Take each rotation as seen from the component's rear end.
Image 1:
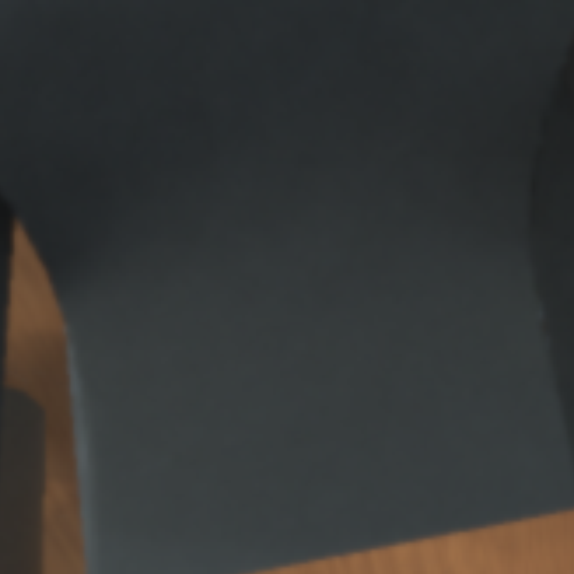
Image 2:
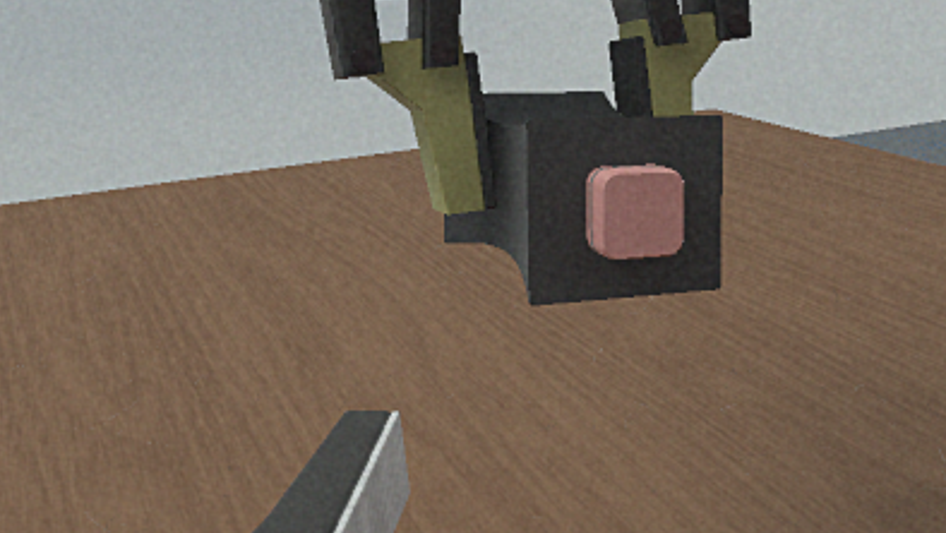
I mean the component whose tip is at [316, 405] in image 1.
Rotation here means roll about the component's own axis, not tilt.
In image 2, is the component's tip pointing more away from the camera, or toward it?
Toward
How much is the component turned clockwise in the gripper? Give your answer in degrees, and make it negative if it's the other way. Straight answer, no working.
-5
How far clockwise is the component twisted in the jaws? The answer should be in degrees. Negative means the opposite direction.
-5
